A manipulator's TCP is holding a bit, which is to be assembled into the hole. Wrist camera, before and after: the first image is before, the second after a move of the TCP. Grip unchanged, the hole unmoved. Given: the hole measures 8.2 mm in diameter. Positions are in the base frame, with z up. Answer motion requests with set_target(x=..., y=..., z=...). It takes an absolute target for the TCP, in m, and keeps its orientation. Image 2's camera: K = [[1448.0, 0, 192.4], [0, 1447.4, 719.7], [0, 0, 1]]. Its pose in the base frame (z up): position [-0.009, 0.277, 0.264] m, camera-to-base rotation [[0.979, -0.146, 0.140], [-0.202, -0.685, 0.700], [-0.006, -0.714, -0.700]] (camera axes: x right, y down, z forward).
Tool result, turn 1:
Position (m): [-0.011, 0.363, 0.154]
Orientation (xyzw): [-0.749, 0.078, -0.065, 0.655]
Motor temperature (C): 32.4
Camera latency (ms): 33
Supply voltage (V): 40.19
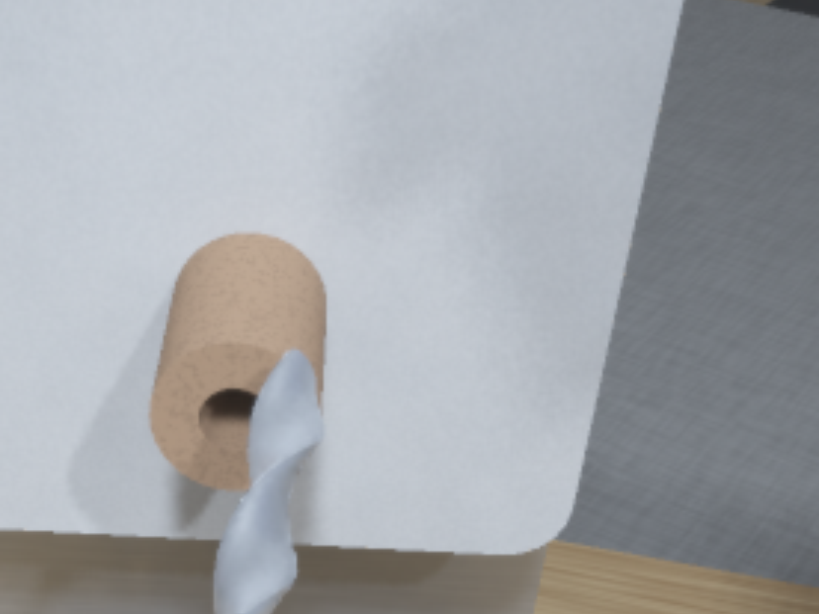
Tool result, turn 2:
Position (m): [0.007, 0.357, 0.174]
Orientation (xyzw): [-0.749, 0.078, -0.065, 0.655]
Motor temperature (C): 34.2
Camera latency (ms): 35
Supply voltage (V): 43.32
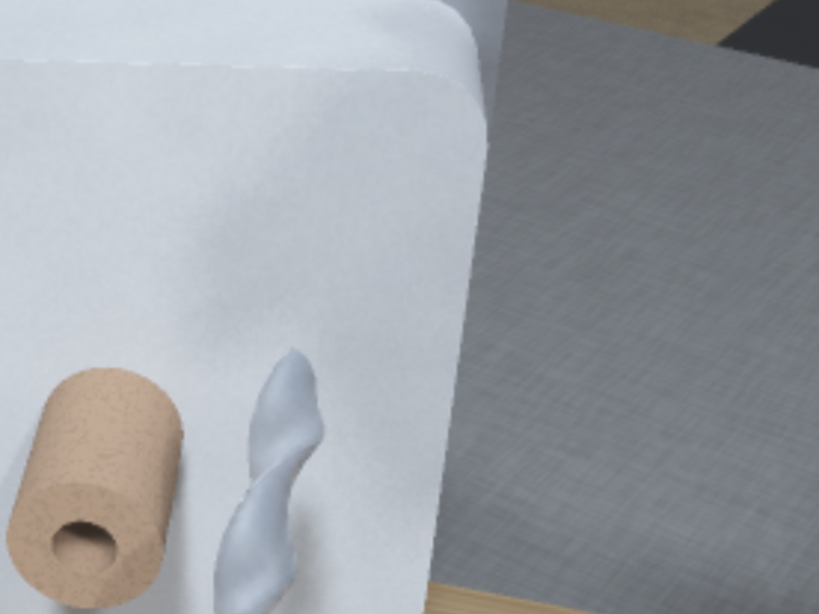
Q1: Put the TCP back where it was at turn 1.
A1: set_target(x=-0.011, y=0.363, z=0.154)
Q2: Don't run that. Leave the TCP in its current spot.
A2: set_target(x=0.007, y=0.357, z=0.174)
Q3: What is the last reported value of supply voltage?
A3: 43.32 V
